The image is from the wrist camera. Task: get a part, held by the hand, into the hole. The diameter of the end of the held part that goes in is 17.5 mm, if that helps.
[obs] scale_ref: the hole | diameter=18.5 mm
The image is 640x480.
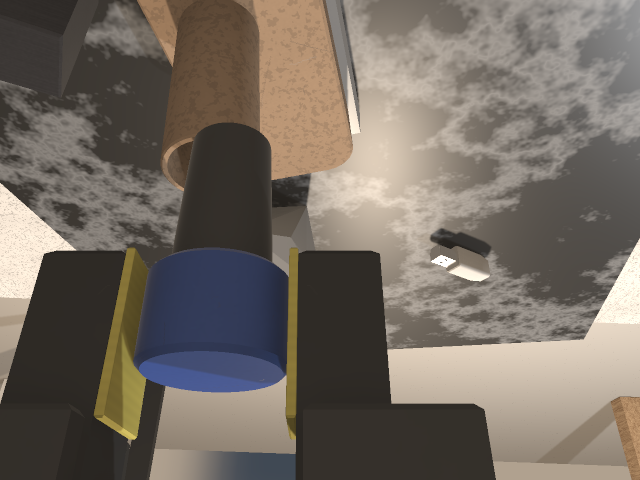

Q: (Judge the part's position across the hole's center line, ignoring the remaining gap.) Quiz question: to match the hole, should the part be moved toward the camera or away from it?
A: Away from it
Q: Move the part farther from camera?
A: Yes
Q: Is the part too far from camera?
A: No
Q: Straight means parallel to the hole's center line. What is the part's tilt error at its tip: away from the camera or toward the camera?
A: The tip is off by 3° toward the camera.
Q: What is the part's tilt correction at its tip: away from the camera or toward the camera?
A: The tip needs 3° away from the camera.
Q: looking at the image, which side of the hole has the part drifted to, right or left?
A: right
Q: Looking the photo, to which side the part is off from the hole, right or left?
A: Right
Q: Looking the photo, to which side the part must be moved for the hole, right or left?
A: Left
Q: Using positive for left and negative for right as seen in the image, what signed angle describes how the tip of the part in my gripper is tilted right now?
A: -2°
